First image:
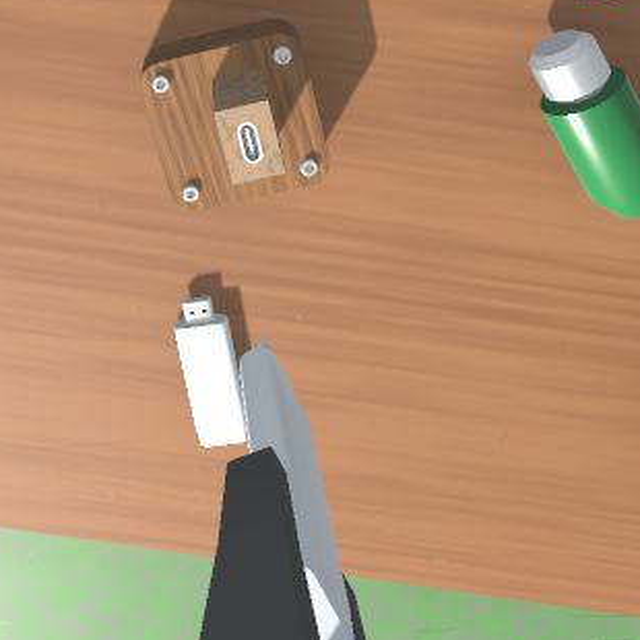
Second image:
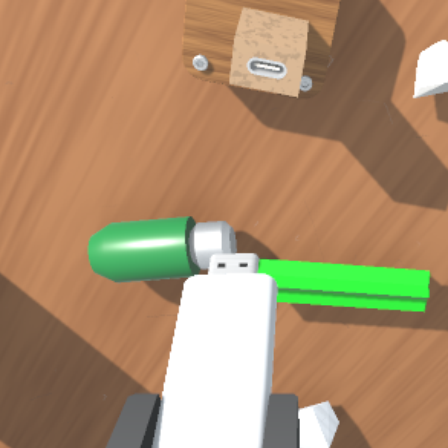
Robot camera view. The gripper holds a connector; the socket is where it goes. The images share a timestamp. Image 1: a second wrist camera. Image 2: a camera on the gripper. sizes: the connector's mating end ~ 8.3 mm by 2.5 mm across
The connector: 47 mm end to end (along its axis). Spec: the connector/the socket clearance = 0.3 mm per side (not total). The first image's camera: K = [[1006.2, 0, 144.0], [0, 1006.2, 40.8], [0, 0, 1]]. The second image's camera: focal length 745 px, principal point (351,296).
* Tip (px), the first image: (269,362)
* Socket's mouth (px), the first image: (250,143)
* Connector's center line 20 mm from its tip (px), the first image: (284,450)
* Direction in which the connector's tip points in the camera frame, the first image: [0.02, -0.26, 0.97]
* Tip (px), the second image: (234,258)
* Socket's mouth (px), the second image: (267,68)
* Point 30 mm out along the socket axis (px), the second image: (257,122)
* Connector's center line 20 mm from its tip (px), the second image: (224,342)
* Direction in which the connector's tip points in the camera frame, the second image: [-0.03, -0.67, 0.74]
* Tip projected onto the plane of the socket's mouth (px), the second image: (268,64)
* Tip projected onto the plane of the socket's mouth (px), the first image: (245,142)
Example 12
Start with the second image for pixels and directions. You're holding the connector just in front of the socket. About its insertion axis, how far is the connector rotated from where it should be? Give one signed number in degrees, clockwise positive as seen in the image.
-12°
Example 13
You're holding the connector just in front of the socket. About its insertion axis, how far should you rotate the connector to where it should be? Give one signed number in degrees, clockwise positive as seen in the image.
+12°
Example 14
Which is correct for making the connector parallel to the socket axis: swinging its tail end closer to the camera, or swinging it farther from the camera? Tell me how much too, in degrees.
2 degrees closer
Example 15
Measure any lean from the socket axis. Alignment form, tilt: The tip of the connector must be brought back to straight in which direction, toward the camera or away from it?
The tip must be brought back 2° away from the camera.
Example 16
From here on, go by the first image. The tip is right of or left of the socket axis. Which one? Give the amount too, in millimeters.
1.0 mm left
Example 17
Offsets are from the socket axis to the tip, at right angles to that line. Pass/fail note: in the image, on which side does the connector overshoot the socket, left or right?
Left
